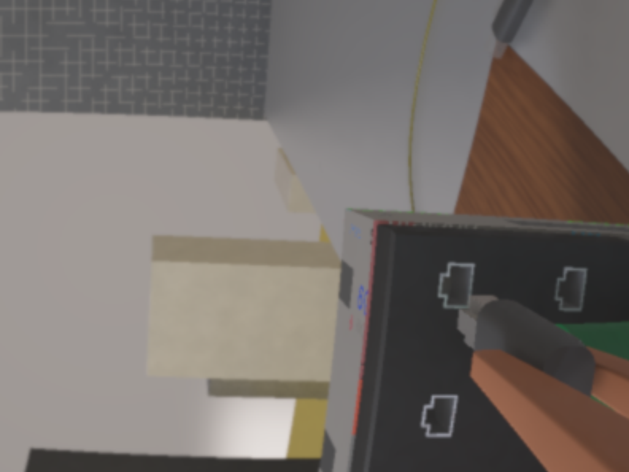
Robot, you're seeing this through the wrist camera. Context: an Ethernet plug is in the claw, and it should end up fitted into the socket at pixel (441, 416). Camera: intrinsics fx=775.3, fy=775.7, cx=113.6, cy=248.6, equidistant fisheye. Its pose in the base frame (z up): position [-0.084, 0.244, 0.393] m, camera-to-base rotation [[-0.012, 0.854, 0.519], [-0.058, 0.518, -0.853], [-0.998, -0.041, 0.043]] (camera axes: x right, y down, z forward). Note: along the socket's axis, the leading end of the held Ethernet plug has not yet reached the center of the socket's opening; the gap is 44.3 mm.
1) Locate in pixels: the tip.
(478, 318)
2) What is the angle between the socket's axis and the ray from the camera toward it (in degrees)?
30
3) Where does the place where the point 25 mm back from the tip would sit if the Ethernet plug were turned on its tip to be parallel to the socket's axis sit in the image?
(522, 345)
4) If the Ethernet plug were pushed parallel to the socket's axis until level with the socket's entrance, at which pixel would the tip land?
(420, 284)
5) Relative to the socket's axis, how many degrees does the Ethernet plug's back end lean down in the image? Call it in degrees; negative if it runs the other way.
0
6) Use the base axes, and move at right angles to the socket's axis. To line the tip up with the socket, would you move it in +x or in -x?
+x
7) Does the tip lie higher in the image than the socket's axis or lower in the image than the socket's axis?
higher
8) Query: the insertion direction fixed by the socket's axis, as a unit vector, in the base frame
[0.39, -0.92, 0.00]
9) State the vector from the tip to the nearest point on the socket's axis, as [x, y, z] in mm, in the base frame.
[38.7, 16.2, -12.7]
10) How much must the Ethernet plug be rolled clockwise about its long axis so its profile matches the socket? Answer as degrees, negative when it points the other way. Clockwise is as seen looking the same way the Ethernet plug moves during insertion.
2
